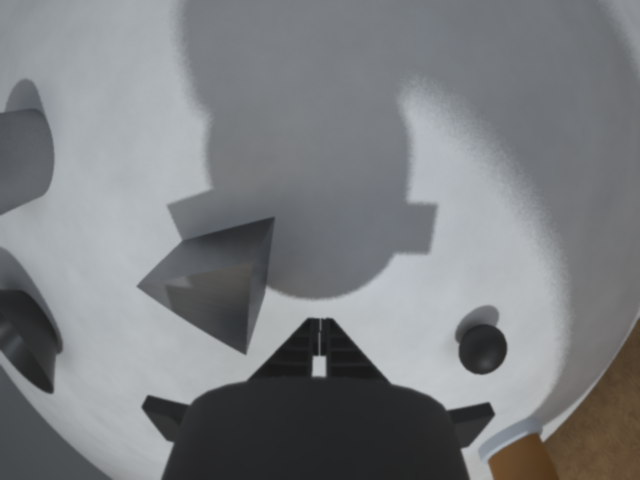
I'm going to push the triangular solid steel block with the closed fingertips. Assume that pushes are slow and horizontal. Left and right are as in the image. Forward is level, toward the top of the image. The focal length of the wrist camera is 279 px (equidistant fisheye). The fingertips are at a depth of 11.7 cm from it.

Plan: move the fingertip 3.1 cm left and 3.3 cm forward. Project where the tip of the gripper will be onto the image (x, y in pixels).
(239, 257)

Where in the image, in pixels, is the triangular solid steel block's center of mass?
(225, 275)

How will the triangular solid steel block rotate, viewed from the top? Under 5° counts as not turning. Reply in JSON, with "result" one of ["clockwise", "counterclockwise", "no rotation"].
{"result": "counterclockwise"}

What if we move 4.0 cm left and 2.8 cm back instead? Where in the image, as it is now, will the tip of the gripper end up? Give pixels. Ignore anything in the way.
(242, 362)

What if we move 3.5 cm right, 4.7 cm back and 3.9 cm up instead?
(396, 447)
